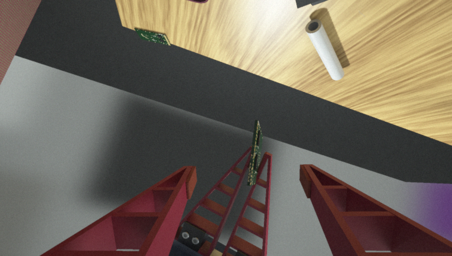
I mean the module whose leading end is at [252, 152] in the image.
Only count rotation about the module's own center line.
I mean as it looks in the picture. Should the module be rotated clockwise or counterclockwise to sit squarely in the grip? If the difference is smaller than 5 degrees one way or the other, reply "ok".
clockwise
